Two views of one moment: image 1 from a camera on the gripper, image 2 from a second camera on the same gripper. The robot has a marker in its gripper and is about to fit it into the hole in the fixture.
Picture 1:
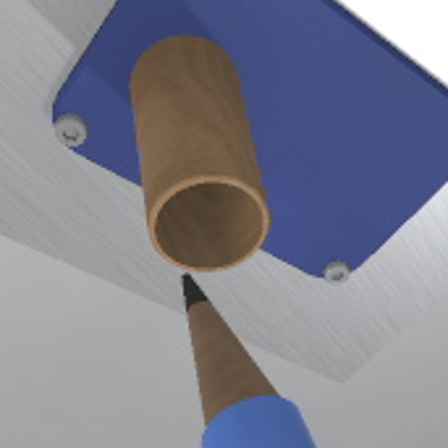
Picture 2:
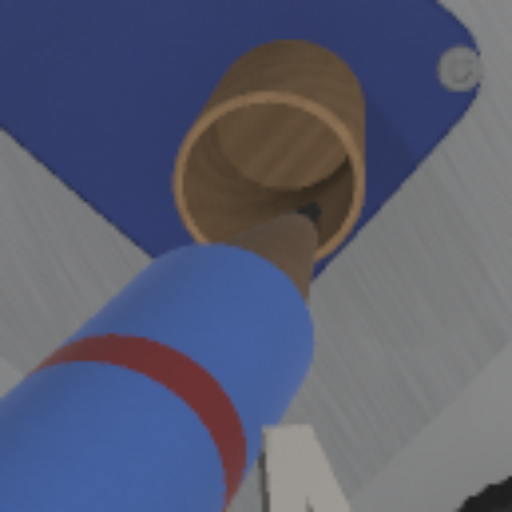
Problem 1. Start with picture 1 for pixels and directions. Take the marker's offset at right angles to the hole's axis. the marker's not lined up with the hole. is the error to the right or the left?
to the left
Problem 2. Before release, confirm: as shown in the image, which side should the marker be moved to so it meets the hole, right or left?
Right
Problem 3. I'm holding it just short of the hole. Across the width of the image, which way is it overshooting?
To the left.
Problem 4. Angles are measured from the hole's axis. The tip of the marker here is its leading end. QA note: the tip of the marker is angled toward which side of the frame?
Left
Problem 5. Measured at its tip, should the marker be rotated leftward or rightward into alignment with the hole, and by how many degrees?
Rightward, 10°
